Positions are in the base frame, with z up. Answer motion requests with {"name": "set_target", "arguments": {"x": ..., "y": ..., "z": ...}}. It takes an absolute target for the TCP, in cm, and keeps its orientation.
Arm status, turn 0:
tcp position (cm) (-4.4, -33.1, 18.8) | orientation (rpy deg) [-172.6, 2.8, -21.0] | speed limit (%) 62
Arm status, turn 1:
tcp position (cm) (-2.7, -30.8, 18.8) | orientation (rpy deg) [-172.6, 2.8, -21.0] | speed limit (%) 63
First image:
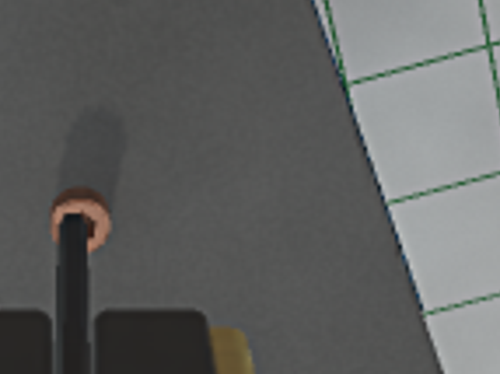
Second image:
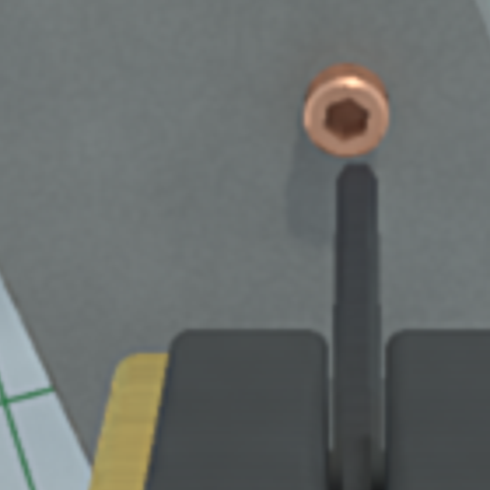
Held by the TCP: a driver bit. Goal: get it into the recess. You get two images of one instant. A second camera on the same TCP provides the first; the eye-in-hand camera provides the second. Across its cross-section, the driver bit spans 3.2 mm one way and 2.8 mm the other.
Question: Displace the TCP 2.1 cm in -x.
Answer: {"name": "set_target", "arguments": {"x": -4.8, "y": -30.8, "z": 18.8}}
